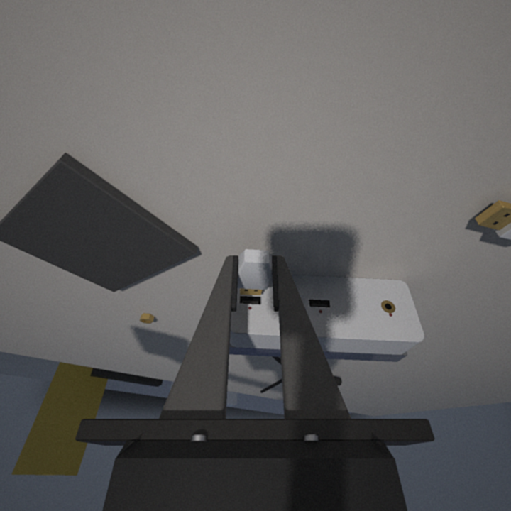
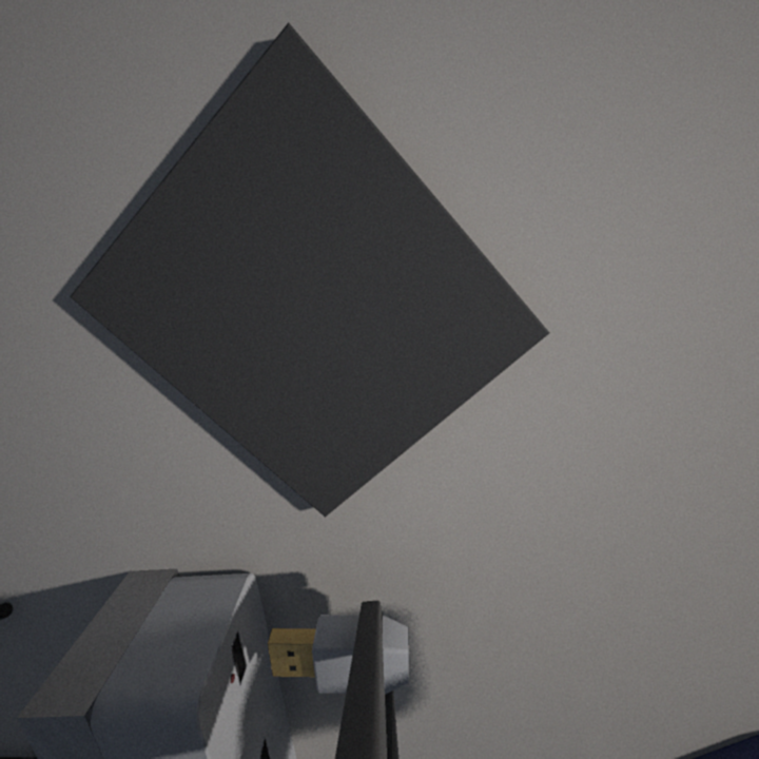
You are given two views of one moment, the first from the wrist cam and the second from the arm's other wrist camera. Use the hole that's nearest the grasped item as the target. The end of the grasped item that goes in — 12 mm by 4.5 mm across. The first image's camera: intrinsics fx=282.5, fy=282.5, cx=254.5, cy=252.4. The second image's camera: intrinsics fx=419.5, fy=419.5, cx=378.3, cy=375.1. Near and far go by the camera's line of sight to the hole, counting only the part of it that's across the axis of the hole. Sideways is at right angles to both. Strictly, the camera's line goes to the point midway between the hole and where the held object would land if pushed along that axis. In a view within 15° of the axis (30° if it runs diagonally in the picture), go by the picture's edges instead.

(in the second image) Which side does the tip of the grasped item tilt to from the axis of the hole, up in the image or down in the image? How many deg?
up, 3°
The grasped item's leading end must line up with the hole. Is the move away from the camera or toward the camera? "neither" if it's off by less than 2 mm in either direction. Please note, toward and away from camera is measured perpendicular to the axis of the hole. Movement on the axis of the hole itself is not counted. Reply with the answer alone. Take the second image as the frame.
neither
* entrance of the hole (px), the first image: (250, 300)
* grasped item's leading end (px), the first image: (250, 291)
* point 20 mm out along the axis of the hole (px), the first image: (251, 282)
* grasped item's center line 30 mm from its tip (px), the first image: (255, 262)
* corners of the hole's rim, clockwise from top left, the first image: (240, 295), (260, 296), (260, 304), (239, 303)
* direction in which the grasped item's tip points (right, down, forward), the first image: [-0.10, 0.58, 0.81]
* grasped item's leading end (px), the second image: (272, 652)
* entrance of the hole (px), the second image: (239, 658)
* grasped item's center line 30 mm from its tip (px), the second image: (387, 654)
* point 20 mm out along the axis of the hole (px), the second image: (315, 654)
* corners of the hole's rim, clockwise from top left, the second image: (237, 631), (246, 666), (240, 684), (230, 649)
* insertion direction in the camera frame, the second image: [-1.00, 0.07, 0.05]
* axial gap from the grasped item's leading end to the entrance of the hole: 8.6 mm
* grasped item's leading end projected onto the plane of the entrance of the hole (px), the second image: (240, 653)
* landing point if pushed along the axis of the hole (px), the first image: (249, 298)
